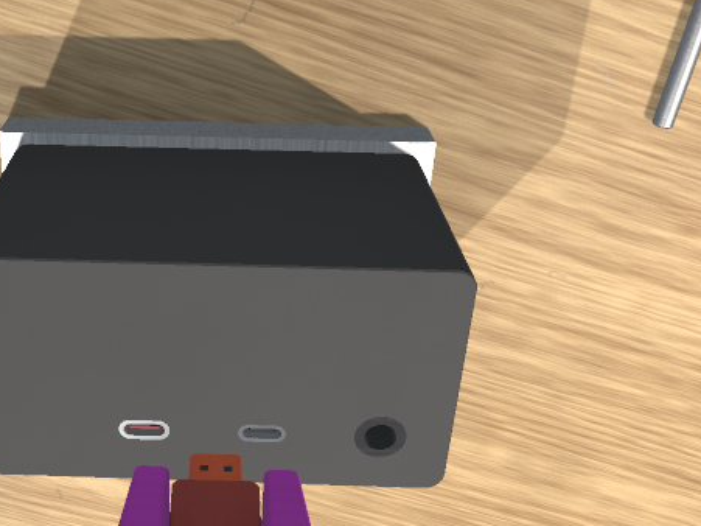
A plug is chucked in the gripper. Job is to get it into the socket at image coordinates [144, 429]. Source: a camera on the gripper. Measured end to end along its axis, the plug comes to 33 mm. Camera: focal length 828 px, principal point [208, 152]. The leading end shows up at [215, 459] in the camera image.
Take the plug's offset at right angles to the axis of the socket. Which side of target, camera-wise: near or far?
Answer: Near.
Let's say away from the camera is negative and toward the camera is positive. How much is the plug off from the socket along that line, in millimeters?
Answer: +34.7 mm
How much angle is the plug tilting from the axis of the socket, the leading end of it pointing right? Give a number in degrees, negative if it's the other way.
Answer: 0
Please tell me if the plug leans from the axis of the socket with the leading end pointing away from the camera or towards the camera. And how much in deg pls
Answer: 2 deg away
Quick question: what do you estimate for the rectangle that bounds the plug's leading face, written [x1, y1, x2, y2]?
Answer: [189, 452, 242, 465]
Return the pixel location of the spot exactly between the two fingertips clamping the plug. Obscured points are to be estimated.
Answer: [215, 518]
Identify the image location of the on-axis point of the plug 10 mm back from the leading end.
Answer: [215, 508]
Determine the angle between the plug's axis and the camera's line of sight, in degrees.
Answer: 42
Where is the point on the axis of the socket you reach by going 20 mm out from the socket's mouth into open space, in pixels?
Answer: [134, 502]
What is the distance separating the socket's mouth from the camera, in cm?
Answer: 19.3 cm
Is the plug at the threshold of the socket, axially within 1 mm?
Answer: No
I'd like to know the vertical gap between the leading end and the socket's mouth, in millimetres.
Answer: 42.2
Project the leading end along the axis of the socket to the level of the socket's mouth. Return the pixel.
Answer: [220, 303]
